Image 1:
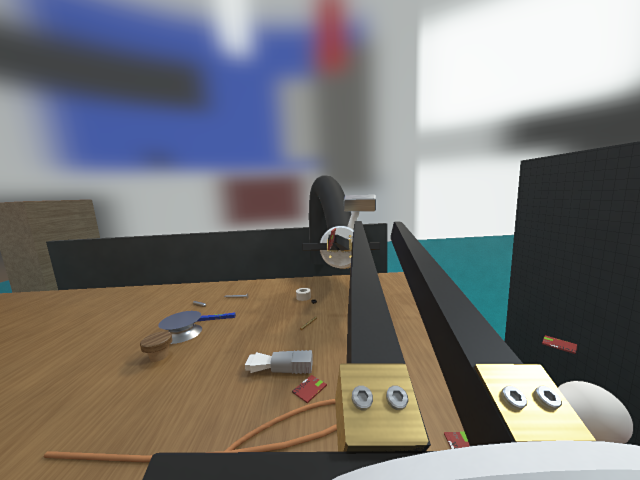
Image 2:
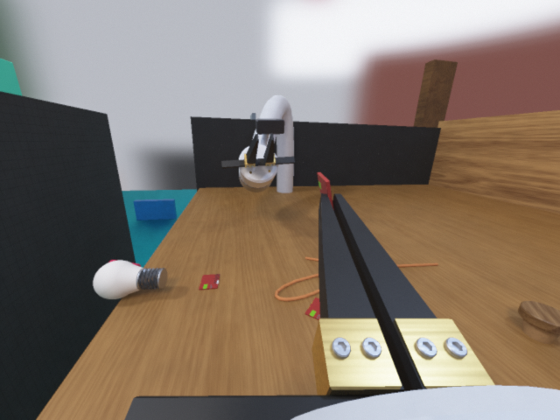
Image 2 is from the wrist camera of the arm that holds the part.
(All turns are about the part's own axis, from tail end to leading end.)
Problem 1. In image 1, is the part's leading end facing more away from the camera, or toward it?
toward

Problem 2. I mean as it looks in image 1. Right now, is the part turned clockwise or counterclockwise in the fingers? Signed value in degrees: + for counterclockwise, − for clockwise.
-14

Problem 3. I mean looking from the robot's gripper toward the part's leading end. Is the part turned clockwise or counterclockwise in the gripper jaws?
counterclockwise

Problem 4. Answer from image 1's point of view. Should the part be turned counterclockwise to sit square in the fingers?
yes

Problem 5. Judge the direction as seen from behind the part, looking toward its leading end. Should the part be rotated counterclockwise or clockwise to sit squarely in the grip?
clockwise
